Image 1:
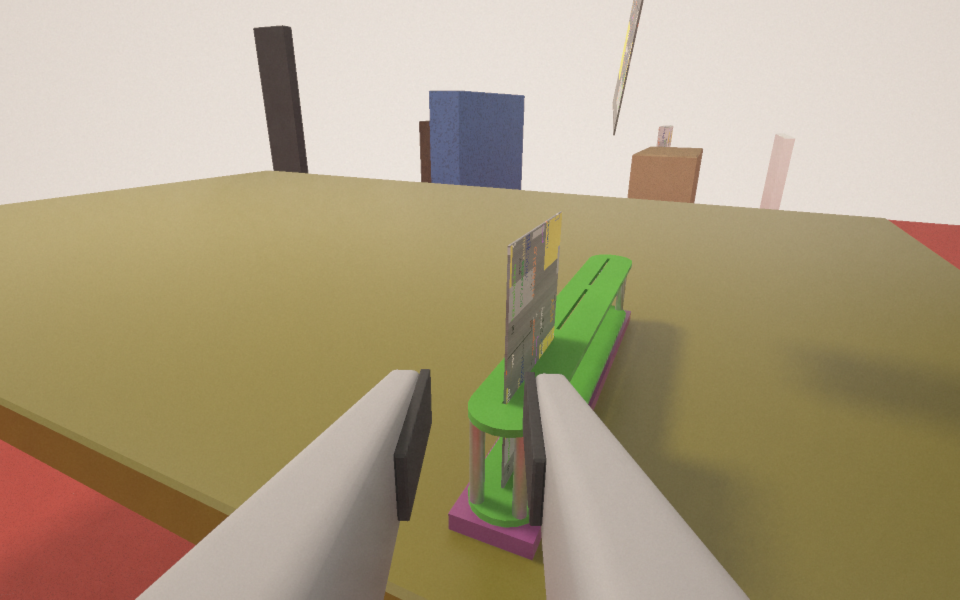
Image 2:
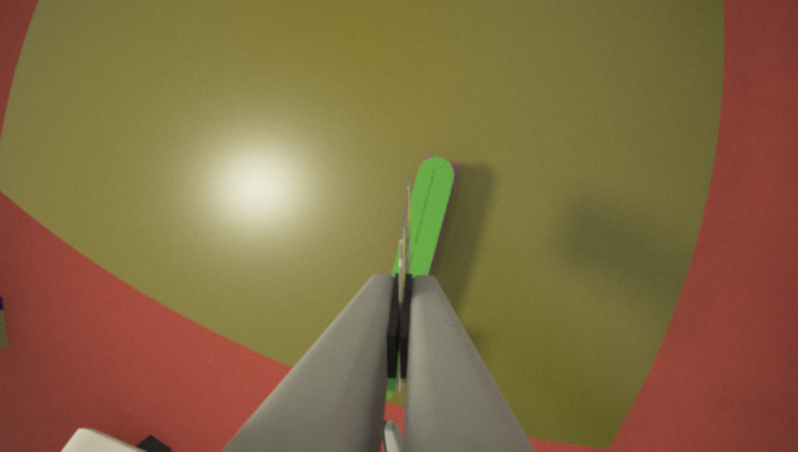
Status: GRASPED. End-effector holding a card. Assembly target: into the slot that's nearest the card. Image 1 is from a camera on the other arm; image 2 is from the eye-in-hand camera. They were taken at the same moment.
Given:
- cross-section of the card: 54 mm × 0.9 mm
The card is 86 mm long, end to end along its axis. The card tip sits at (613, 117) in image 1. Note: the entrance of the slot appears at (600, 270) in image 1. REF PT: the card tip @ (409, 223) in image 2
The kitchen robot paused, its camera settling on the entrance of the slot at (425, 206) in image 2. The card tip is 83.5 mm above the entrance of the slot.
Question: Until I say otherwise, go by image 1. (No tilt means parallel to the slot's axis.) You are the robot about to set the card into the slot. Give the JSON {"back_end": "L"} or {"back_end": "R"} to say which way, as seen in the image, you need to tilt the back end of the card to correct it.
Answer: {"back_end": "L"}
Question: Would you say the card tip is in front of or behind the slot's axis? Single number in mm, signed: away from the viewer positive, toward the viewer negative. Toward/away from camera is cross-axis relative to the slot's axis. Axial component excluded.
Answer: -6.2
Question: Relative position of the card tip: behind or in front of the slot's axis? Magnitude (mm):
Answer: 6.2 mm in front
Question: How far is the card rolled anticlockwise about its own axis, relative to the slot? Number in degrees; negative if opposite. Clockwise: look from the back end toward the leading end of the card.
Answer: 13
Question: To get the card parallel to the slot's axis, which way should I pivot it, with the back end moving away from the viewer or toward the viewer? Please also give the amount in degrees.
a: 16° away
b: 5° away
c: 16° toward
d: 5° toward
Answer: a
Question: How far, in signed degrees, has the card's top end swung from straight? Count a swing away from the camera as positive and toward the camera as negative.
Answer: -16°
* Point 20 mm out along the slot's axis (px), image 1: (603, 236)
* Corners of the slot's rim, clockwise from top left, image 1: (607, 258), (610, 258), (591, 284), (588, 284)
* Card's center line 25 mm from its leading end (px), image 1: (624, 64)
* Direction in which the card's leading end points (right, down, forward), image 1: [-0.04, 0.78, 0.62]
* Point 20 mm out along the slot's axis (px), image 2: (422, 207)
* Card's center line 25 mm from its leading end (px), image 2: (407, 244)
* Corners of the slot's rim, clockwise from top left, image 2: (433, 170), (435, 170), (417, 242), (414, 241)
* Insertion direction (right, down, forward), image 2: [0.13, -0.07, 0.99]
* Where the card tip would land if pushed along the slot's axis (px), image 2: (423, 215)
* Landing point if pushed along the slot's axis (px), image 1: (598, 273)
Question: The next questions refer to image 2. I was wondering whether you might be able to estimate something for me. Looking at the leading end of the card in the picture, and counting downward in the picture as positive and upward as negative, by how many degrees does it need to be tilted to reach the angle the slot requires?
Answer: +16°
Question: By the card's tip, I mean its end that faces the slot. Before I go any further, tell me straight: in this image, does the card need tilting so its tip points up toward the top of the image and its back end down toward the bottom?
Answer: No
